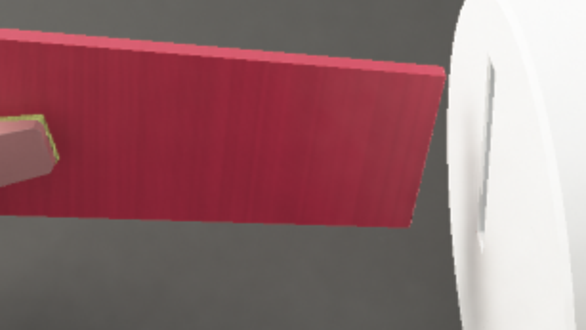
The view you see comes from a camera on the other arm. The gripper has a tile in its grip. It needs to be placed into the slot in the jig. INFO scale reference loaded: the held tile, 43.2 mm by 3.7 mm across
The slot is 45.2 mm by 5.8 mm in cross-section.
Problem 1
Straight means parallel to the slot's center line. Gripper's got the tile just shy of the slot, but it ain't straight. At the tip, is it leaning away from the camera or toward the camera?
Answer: Away
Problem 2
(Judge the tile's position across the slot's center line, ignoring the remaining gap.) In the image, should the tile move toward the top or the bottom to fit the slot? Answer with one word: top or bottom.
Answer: bottom
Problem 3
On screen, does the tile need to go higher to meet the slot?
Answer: No
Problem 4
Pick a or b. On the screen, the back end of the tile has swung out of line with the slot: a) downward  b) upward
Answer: b
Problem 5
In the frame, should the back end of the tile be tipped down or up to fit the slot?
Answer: down
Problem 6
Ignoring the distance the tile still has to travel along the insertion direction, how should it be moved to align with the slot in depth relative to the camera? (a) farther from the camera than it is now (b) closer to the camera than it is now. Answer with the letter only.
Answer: b
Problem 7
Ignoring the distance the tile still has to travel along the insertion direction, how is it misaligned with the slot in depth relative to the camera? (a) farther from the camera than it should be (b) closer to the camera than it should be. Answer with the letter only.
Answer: a
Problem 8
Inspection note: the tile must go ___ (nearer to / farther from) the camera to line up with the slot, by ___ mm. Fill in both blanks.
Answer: Nearer to, 24.2 mm
